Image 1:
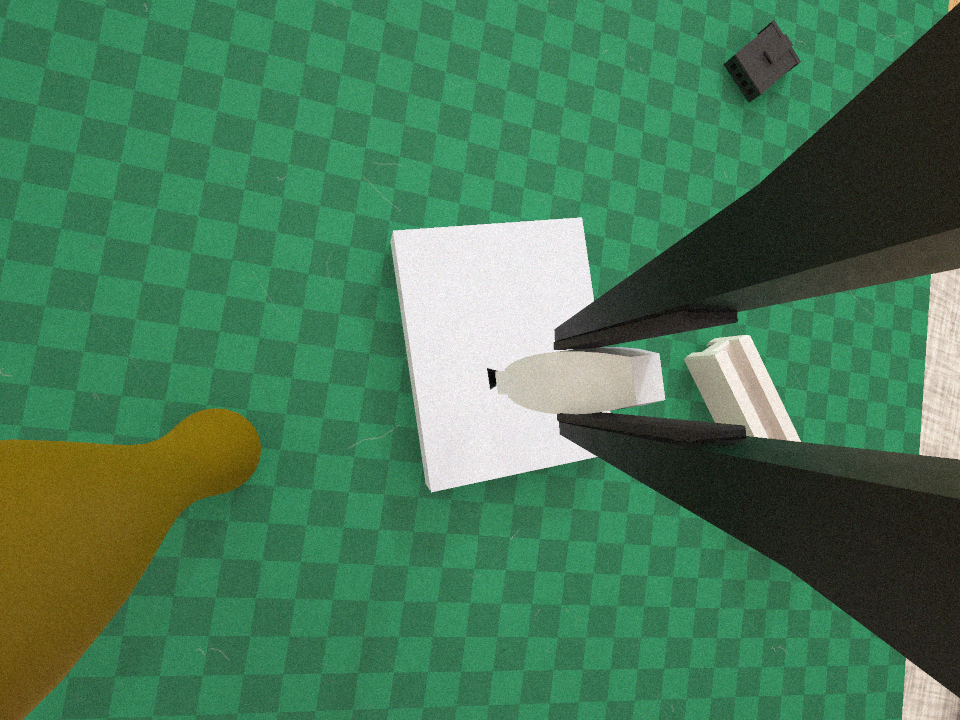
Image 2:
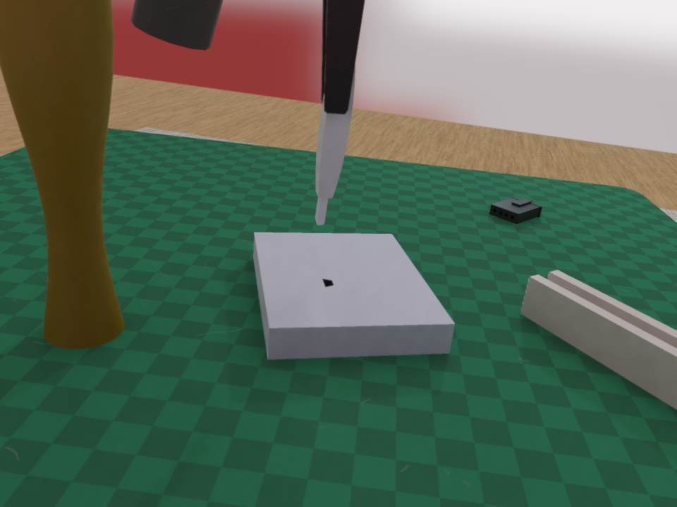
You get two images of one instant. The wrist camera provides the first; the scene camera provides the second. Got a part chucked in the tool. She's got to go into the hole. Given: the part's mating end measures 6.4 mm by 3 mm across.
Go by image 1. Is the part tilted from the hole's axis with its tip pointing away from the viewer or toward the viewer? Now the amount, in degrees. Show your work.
Tip at (500, 382)
50 mm back along its center line: (597, 379)
If it were straight, that would be at (582, 385)
The difference has a component of 15.8 px away from the viewer
At about 5.1 px/mm, that's 15.8 / 5.1 = 3.1 mm
Its rear end leans asin(3.1 / 50) = 4° that way, so its tip points toward the viewer
Answer: 4° toward

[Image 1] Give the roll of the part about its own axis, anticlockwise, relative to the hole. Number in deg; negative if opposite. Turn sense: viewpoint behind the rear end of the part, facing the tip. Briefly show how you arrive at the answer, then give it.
Across its tip, its midline runs from (499, 373) to (501, 390)
Matched to the hole, that would run from (498, 373) to (501, 390)
So it's rolled about 2° clockwise
Answer: -2

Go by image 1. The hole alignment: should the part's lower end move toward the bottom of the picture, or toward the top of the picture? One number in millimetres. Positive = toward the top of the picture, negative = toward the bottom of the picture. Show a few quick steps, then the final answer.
Tip at (500, 382), hole at (493, 378)
Gap along the axis ≈ 25.6 mm
Pushed straight in, it lands at (477, 381)
Its miss has a component of 3.7 px toward the bottom of the picture
Scale that way ≈ 2.99 px/mm
Offset = 3.7 / 2.99 = 1.2 mm
Answer: +1.2

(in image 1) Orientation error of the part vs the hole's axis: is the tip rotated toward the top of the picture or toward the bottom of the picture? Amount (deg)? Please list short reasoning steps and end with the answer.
Tip at (500, 382)
50 mm back along its center line: (597, 379)
If it were straight, that would be at (582, 385)
The difference has a component of 5.4 px toward the top of the picture
At about 5.61 px/mm, that's 5.4 / 5.61 = 1.0 mm
Its rear end leans asin(1.0 / 50) = 1° that way, so its tip points toward the bottom of the picture
Answer: 1° down

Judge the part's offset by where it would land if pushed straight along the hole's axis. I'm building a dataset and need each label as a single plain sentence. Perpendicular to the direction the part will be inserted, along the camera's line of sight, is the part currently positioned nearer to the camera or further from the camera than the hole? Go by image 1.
It is positioned nearer to the camera.

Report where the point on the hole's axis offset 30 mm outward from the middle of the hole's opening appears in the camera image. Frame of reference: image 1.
(524, 378)

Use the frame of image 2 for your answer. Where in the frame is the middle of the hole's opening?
(328, 282)

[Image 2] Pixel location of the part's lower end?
(319, 223)

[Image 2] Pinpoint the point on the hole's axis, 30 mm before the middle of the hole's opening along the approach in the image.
(334, 212)

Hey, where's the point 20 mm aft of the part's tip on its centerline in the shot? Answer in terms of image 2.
(327, 172)

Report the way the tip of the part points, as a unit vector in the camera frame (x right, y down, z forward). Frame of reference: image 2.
[-0.15, 0.91, 0.39]

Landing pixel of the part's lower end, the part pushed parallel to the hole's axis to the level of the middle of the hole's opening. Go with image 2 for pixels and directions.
(314, 283)
